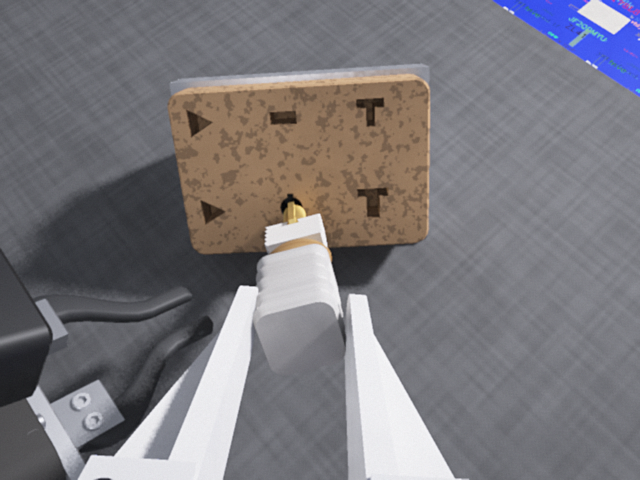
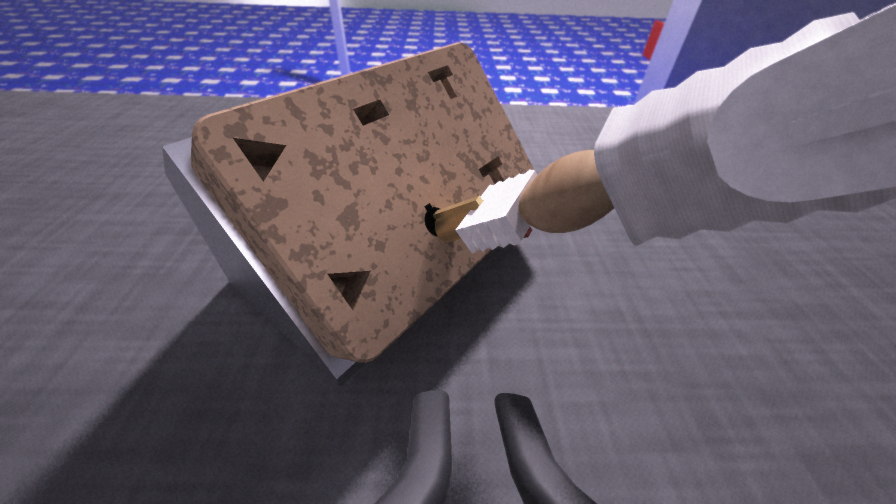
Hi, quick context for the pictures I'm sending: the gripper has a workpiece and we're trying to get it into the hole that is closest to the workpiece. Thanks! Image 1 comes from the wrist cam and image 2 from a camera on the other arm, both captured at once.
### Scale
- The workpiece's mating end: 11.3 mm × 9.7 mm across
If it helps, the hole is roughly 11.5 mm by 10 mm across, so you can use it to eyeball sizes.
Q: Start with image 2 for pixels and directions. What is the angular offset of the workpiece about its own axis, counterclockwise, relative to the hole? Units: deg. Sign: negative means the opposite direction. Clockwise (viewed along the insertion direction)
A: 10
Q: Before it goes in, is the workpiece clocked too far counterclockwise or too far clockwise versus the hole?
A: counterclockwise
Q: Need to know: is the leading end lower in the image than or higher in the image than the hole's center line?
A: lower
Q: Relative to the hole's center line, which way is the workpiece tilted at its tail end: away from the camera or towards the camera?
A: away
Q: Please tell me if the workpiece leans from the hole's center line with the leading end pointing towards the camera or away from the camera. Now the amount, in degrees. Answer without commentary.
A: towards, 5 deg
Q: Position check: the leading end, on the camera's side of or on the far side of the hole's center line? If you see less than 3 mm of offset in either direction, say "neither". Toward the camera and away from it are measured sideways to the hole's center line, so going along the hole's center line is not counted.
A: neither
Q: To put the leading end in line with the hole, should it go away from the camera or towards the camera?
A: towards
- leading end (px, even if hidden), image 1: (294, 214)
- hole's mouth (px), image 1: (291, 207)
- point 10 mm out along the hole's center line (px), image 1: (289, 215)
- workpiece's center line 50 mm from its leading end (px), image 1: (297, 269)
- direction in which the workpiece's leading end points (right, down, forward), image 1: [-0.08, -0.44, 0.90]
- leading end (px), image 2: (445, 228)
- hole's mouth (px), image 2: (437, 221)
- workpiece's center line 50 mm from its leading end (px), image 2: (592, 185)
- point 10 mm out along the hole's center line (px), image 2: (455, 214)
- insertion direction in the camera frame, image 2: [-0.60, 0.16, 0.79]
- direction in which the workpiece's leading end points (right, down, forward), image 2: [-0.68, 0.15, 0.72]
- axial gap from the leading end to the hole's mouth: 0.6 mm
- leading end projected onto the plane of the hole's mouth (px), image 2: (444, 228)
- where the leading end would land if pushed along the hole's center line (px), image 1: (294, 214)
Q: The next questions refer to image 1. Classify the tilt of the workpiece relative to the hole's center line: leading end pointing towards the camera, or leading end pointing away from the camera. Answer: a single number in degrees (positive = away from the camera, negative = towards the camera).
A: -2
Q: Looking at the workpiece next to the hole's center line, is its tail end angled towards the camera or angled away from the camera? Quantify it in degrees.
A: away, 2 deg
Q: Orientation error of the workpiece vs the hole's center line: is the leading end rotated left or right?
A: left
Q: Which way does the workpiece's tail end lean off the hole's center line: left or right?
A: right
